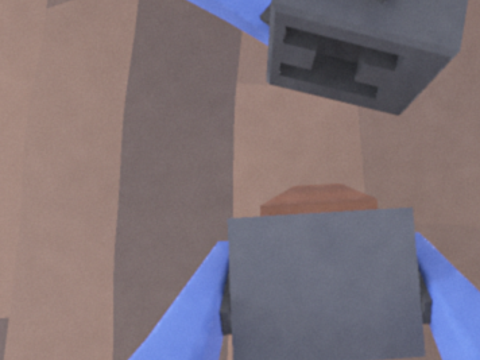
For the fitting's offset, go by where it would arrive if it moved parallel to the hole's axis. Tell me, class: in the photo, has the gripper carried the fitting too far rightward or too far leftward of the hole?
It has carried it too far rightward.
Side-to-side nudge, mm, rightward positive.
-1.5 mm
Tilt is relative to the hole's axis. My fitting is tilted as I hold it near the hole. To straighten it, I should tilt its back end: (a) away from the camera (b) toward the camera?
b
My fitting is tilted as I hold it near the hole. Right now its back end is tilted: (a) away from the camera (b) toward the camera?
a
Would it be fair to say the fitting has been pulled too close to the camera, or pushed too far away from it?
pushed
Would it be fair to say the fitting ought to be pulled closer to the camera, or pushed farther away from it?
pulled
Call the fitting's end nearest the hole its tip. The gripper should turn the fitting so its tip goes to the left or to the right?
So the tip goes to the right.
